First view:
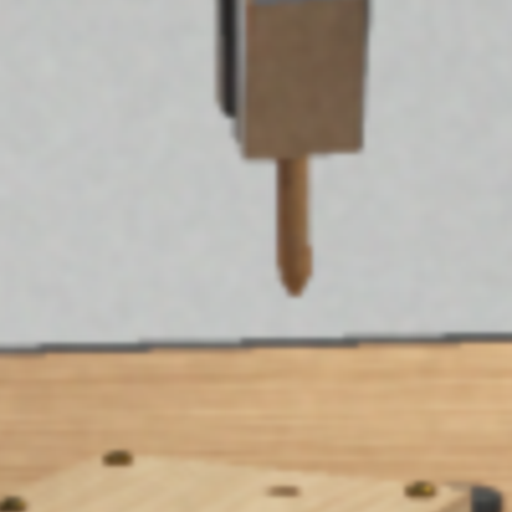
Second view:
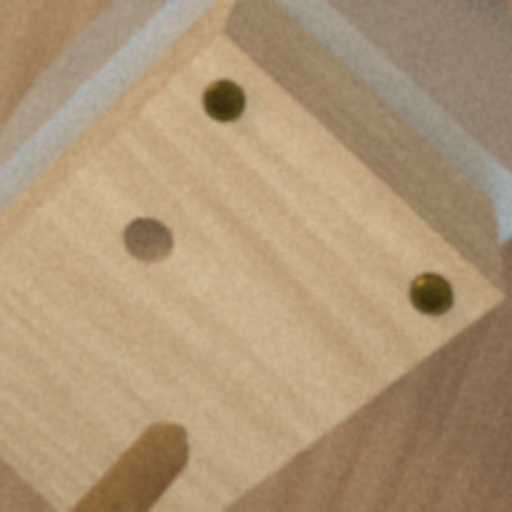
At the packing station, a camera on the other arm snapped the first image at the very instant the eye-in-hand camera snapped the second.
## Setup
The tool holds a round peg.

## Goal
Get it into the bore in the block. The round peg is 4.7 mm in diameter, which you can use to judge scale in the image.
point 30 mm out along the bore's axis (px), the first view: [282, 288]
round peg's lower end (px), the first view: [295, 297]
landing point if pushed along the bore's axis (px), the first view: [295, 507]
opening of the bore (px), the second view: [148, 240]
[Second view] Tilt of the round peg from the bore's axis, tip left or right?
right
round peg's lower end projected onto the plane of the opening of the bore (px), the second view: [228, 254]
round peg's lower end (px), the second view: [180, 430]
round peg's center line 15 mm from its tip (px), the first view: [292, 188]
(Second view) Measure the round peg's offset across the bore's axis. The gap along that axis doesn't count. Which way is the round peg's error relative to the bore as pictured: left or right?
Right
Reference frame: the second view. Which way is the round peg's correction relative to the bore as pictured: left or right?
Left
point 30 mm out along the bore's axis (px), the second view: [82, 407]
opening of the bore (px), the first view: [282, 491]
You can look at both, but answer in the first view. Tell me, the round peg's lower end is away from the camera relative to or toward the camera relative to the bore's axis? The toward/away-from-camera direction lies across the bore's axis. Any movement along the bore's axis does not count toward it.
toward
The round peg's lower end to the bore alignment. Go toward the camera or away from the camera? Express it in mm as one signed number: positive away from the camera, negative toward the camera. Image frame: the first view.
9
